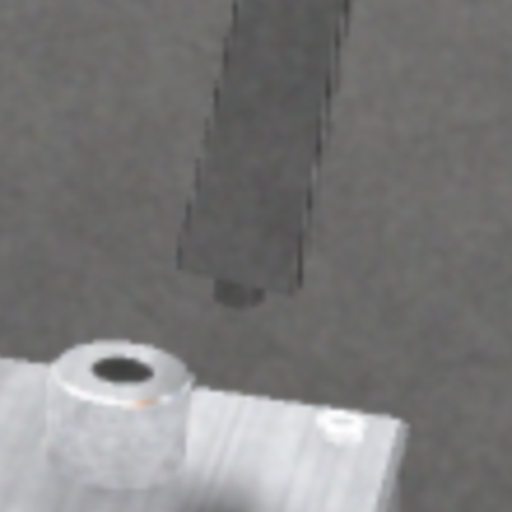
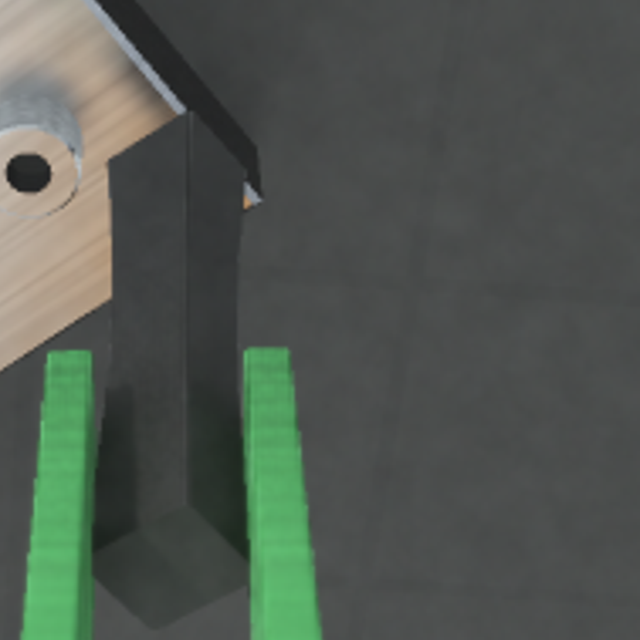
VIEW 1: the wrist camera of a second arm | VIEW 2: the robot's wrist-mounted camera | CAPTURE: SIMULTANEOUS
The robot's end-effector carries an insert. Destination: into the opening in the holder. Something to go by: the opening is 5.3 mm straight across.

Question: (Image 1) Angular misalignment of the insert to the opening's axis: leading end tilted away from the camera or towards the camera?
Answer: away
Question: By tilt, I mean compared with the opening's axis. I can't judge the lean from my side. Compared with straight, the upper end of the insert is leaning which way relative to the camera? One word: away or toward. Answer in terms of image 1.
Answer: toward
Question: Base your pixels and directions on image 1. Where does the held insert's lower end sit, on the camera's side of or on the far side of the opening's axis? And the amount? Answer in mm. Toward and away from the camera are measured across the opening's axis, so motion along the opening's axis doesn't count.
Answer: far side, 15 mm
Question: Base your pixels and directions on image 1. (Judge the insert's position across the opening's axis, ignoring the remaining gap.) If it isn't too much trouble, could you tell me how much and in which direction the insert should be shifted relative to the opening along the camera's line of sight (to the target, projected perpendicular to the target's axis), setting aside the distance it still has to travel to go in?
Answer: 15 mm toward the camera
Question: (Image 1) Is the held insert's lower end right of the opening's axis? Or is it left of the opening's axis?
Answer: right
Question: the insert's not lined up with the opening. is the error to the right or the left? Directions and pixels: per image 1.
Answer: to the right
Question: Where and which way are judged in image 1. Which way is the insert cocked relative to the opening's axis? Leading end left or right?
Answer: left
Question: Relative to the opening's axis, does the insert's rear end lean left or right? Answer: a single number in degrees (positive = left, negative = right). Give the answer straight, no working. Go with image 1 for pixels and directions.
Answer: -5
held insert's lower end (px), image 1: (236, 295)
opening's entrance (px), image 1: (122, 370)
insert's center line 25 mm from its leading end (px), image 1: (287, 41)
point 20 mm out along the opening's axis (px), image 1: (141, 149)
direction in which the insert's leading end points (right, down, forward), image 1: [-0.09, 0.84, 0.54]
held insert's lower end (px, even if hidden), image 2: (177, 145)
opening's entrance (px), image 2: (28, 173)
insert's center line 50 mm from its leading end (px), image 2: (171, 442)
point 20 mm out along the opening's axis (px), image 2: (18, 258)
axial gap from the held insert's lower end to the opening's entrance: 1 mm
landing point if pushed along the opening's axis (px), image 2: (177, 140)
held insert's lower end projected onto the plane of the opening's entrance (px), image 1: (235, 308)
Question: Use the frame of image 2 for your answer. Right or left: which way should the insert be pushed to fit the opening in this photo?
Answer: It should be pushed to the left.
